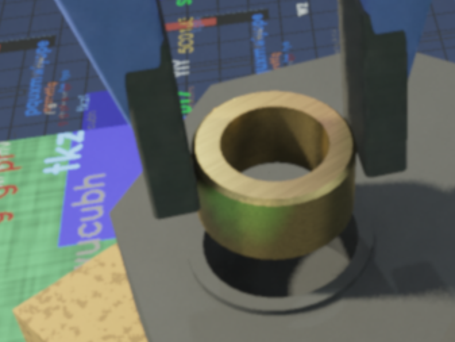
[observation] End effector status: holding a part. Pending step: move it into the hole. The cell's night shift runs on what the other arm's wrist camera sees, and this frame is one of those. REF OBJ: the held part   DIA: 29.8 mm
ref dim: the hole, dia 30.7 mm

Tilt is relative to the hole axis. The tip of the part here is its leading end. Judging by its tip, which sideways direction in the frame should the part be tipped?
Right

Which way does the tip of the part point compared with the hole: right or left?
Left

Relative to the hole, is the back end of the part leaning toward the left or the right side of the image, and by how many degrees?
Toward the right side, 3 degrees
